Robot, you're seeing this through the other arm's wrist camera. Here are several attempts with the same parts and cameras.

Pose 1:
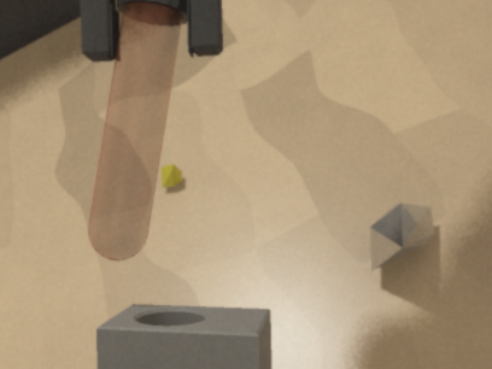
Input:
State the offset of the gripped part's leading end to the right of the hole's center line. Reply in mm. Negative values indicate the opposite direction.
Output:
-16.4
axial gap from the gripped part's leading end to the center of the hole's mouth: 14.2 mm

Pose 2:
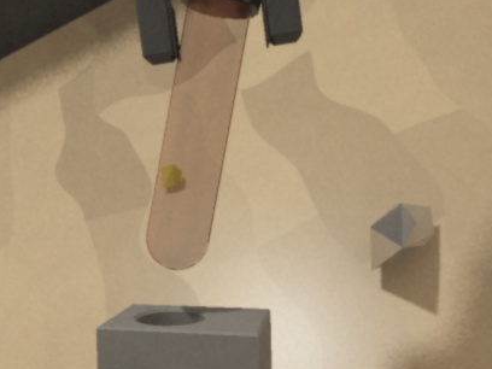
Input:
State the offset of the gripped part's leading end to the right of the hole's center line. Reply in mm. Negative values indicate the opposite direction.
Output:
0.7
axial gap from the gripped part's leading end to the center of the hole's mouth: 12.3 mm

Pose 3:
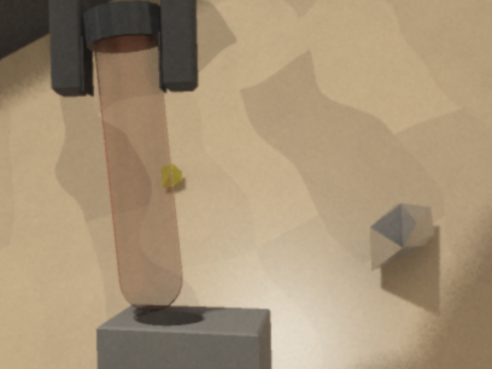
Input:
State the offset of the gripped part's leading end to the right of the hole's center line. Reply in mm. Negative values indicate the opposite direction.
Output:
-4.7
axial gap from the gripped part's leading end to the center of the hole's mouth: 0.6 mm

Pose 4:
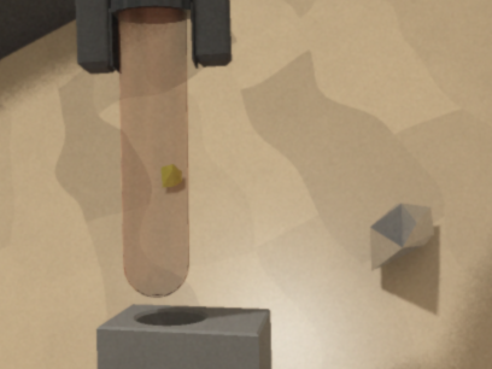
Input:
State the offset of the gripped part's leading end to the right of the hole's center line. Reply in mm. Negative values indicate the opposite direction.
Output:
-3.8
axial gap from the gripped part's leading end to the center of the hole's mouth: 5.8 mm

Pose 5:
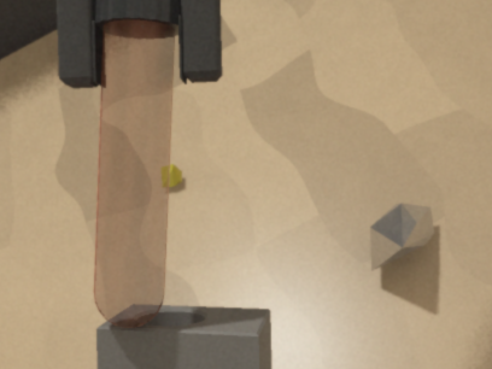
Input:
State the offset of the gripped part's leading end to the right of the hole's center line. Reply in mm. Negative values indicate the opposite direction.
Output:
-11.7
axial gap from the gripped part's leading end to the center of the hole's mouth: 0.3 mm

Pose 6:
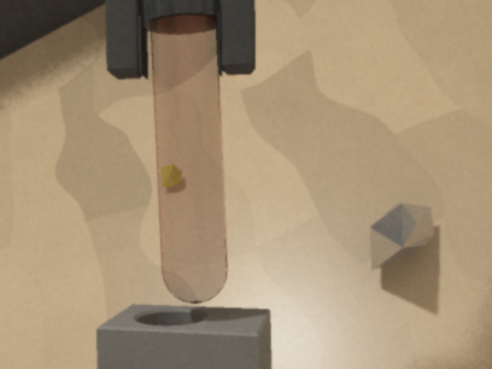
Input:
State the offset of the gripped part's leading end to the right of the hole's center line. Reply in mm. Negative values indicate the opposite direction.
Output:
7.2
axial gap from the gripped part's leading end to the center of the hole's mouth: 4.0 mm

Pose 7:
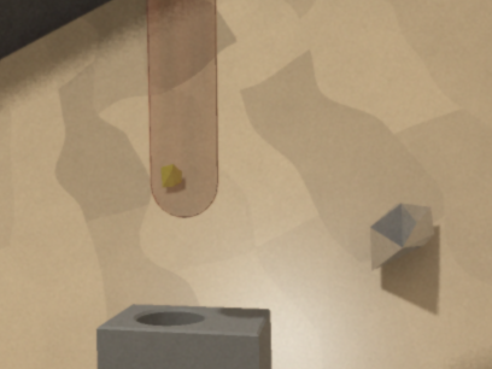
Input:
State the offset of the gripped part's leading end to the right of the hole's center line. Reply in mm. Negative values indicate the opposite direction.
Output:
4.6
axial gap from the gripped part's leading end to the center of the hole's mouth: 28.3 mm

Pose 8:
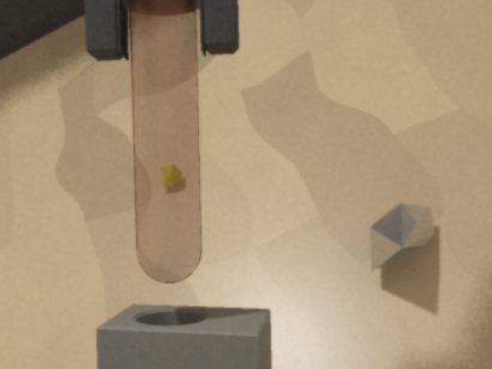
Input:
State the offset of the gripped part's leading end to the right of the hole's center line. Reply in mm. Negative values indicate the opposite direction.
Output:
0.0
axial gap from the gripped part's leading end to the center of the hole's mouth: 9.6 mm
